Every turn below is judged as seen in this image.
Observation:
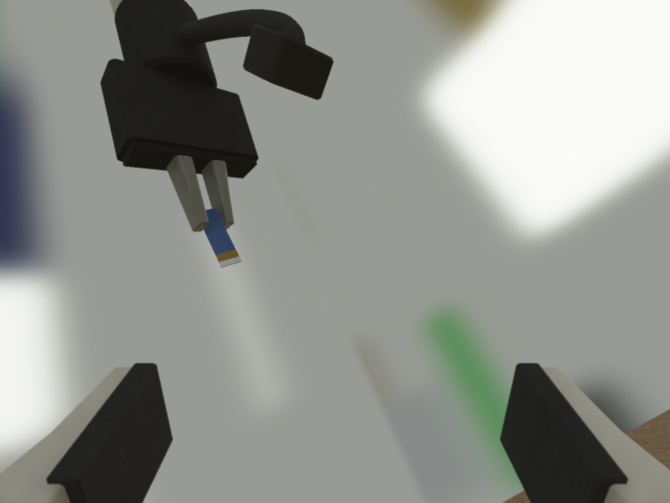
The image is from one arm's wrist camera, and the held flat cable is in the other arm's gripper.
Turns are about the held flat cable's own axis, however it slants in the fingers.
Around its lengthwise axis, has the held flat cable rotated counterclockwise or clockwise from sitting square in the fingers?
counterclockwise

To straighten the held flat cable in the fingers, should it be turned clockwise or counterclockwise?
clockwise
